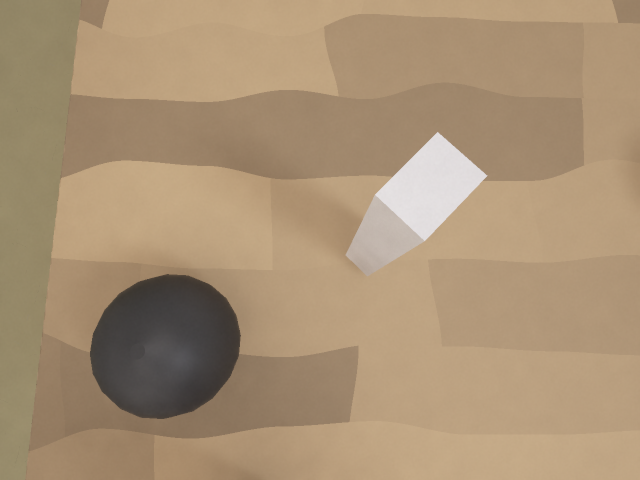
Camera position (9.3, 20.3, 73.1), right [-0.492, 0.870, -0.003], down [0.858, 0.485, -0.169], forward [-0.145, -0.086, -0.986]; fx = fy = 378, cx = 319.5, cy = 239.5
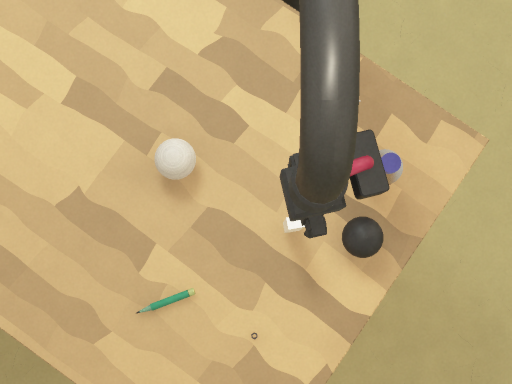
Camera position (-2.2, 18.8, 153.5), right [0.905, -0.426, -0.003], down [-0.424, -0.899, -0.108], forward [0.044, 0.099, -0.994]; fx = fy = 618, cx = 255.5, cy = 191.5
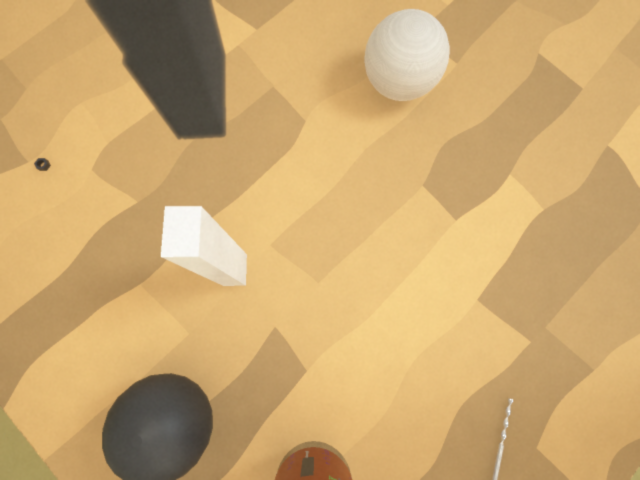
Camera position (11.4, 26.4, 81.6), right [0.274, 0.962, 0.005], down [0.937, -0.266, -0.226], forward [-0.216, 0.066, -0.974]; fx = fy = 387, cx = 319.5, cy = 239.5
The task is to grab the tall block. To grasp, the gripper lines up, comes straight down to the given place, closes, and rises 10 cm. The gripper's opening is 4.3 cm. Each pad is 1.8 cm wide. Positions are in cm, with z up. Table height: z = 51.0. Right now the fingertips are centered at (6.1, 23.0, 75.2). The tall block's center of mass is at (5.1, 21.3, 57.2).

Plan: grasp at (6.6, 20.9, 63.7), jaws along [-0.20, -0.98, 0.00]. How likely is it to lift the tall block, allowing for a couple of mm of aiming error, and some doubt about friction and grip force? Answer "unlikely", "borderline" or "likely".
unlikely
